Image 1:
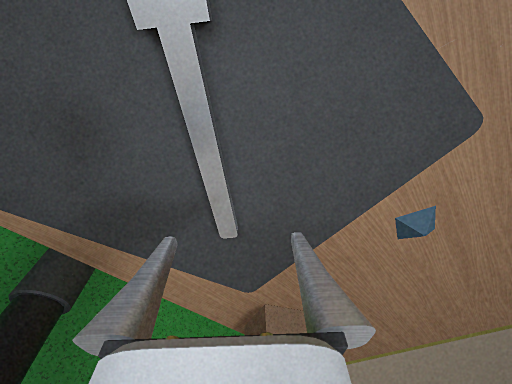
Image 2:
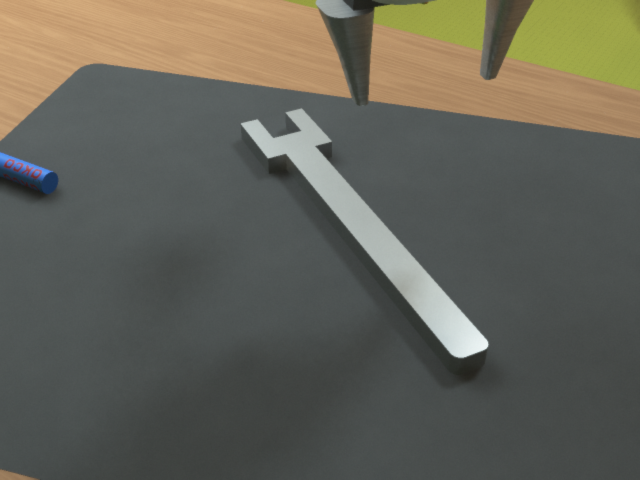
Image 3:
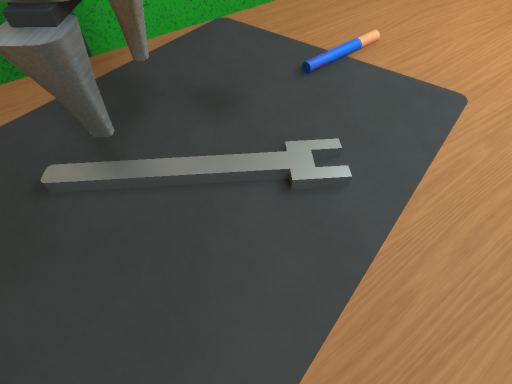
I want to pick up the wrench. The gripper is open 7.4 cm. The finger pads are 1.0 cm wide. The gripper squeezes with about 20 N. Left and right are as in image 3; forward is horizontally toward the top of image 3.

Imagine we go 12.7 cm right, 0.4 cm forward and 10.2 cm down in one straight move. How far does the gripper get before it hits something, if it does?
About 15.6 cm
